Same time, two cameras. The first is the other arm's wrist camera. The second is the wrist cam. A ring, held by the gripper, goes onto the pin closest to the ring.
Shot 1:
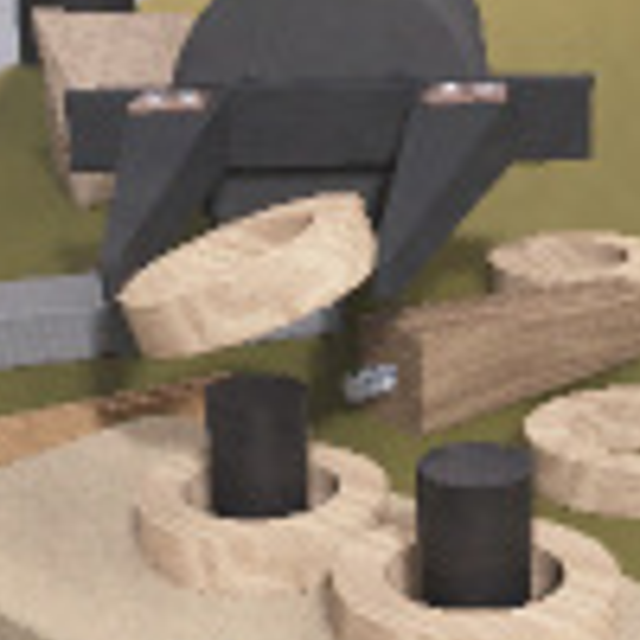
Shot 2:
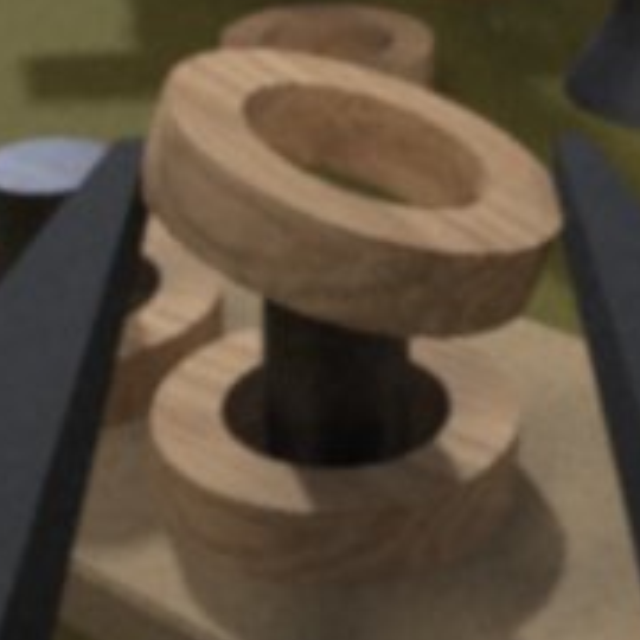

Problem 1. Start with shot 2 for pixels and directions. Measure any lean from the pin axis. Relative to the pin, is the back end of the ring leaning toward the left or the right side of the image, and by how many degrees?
Toward the right side, 18.2 degrees
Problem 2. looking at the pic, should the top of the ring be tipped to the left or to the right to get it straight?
left
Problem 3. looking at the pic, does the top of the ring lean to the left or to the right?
right
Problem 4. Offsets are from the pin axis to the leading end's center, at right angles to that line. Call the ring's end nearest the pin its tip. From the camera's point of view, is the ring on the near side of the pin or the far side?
The near side.
